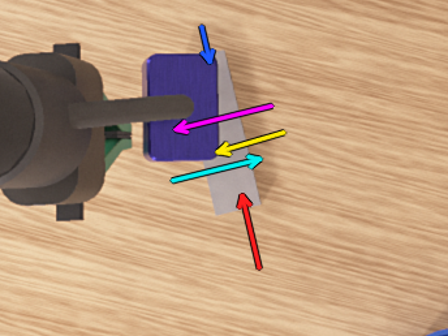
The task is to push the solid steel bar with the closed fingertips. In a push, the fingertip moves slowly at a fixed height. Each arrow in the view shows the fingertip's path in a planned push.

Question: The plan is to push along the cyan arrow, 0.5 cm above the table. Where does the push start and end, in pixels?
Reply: From (172, 180) to (259, 159)

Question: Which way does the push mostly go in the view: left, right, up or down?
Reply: right

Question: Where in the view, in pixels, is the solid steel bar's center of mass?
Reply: (220, 132)

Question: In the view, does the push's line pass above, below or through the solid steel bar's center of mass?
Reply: Below it

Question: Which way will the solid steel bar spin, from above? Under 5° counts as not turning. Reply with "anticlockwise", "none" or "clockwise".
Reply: anticlockwise
